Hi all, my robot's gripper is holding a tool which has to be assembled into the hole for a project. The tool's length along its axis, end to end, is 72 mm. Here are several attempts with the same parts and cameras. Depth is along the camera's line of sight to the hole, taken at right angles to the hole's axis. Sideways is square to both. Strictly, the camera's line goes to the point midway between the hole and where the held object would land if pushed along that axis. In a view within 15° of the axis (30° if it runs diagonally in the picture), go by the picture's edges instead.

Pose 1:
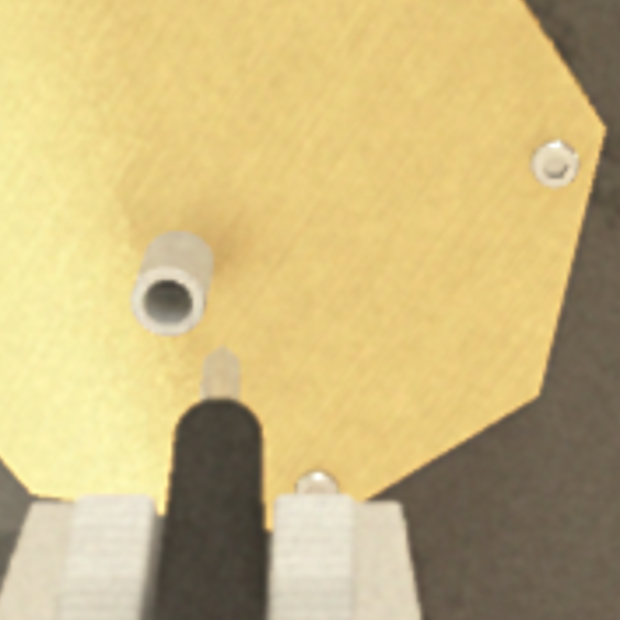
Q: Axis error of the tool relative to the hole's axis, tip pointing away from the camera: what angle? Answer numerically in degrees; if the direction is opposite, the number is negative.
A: +5

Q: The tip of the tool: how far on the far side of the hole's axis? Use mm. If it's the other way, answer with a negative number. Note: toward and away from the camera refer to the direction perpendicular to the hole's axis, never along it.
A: -7.8

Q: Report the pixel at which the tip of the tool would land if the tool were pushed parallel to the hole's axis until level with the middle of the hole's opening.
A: (237, 264)

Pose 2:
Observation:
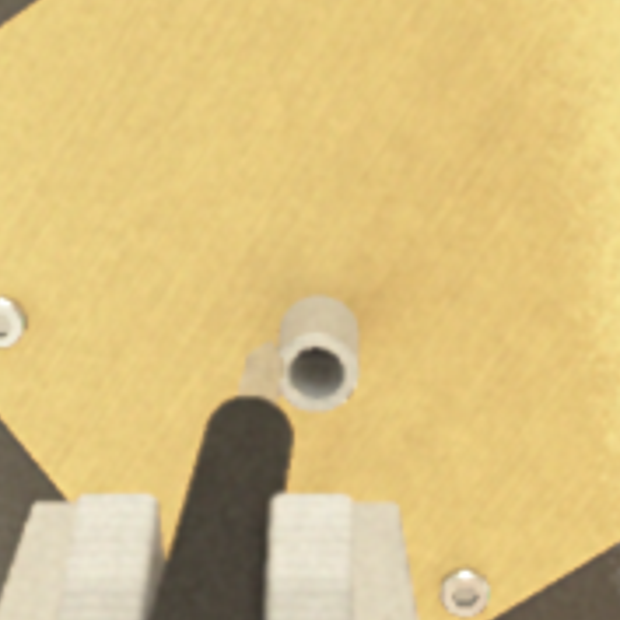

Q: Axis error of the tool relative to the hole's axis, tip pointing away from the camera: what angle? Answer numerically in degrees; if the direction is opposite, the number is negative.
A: -1

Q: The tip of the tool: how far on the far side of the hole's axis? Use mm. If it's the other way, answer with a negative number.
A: -4.5

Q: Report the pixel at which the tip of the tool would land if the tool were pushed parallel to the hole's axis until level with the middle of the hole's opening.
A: (271, 334)

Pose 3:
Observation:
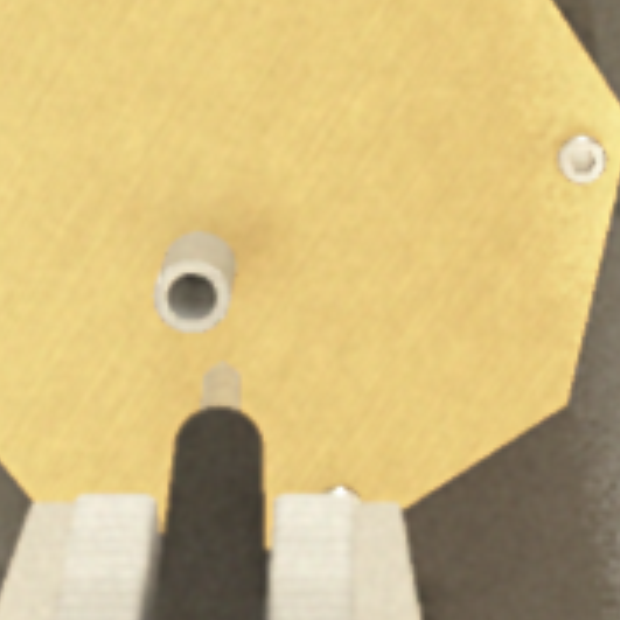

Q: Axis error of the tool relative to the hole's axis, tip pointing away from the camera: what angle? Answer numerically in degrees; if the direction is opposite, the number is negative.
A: +2

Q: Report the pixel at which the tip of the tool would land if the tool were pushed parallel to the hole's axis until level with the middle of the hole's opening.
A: (233, 304)

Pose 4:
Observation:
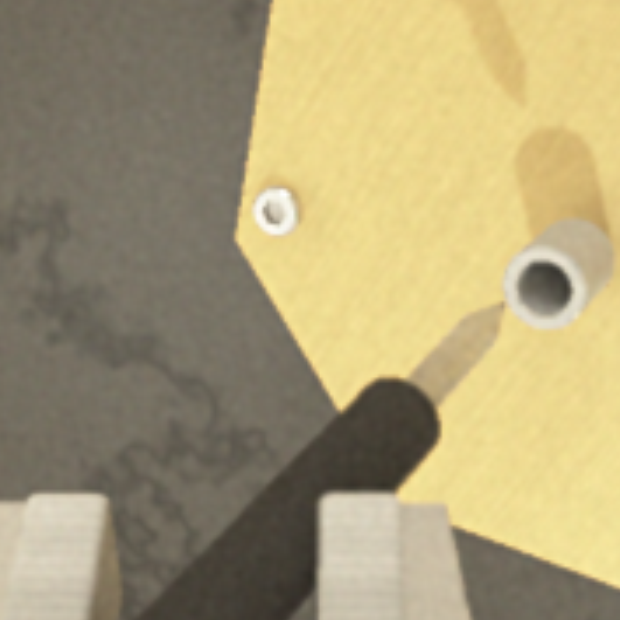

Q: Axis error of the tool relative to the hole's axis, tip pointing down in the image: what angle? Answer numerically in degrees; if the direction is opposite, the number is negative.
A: -10

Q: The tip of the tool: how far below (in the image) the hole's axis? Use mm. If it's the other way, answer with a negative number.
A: -0.2

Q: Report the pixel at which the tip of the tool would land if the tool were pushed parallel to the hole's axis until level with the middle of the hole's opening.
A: (524, 284)

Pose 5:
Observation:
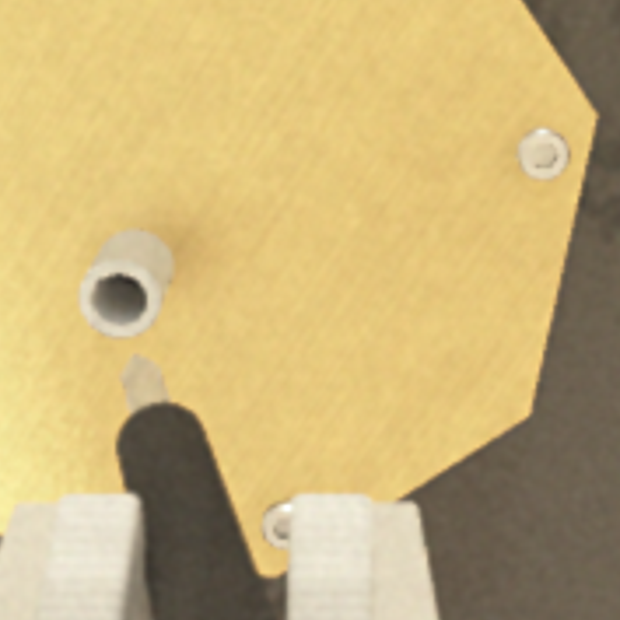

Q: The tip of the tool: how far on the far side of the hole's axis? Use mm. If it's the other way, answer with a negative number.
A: +1.7

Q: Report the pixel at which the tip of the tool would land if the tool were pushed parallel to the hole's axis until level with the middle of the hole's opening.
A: (146, 325)

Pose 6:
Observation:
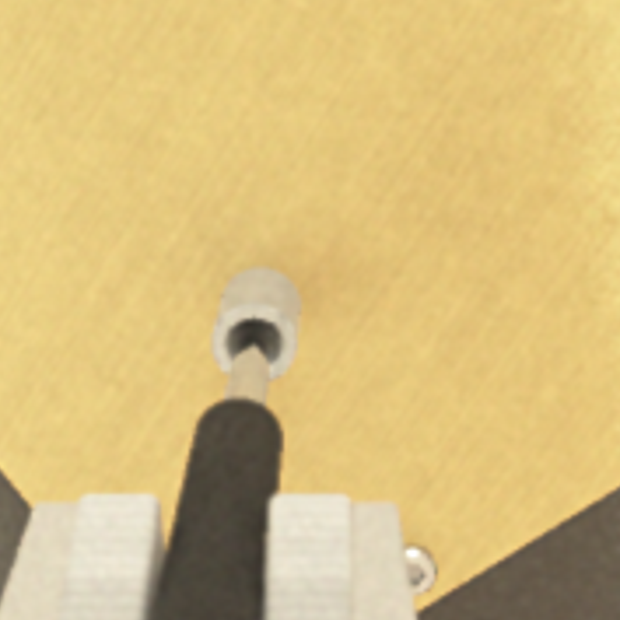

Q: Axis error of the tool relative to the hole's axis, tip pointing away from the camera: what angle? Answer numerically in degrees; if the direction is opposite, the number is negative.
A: 0

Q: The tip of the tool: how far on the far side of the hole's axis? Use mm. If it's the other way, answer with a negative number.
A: 0.0

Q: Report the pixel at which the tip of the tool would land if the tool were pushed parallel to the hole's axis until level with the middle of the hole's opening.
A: (254, 345)

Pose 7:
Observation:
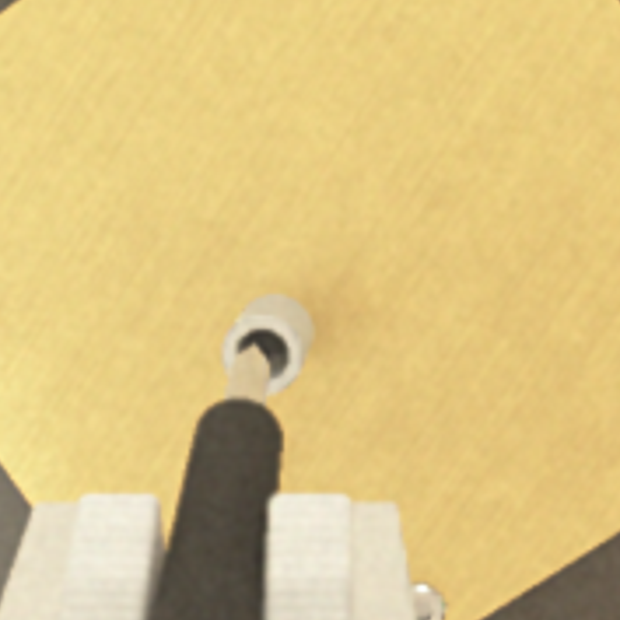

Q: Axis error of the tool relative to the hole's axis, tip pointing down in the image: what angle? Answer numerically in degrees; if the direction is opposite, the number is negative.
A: -9

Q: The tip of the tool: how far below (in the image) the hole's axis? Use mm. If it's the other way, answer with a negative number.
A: -2.6

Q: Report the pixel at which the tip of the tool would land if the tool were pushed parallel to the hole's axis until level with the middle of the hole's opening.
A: (261, 334)

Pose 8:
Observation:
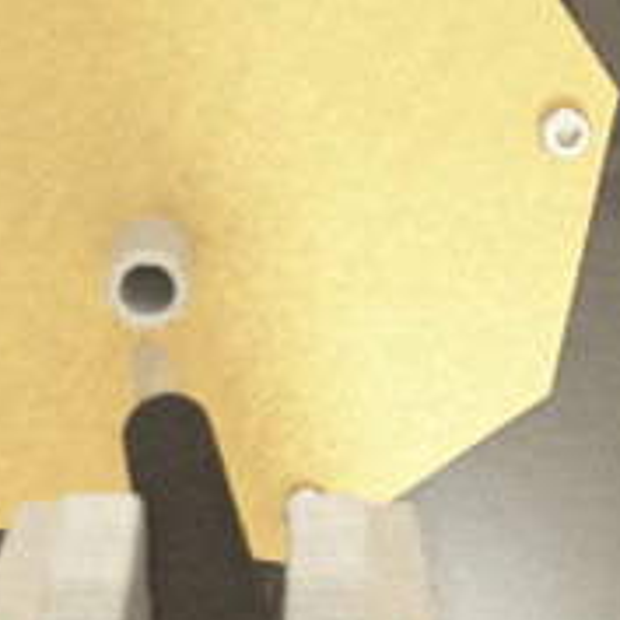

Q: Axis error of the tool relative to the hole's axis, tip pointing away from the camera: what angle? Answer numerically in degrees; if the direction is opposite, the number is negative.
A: 0

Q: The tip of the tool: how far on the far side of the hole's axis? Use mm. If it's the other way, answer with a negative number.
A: +3.5

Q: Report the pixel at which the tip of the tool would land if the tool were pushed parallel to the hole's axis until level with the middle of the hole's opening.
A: (146, 318)
